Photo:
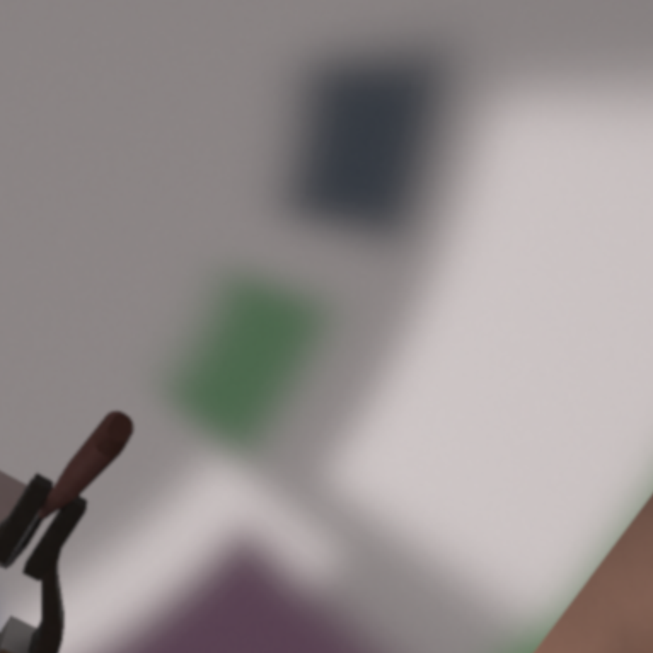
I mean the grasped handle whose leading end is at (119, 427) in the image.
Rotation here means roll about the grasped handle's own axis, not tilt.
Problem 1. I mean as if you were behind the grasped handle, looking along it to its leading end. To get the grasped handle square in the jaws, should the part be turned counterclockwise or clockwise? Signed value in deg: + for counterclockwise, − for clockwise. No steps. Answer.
-4.4
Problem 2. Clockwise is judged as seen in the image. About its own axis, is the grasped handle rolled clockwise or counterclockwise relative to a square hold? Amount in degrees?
clockwise, 4.4°
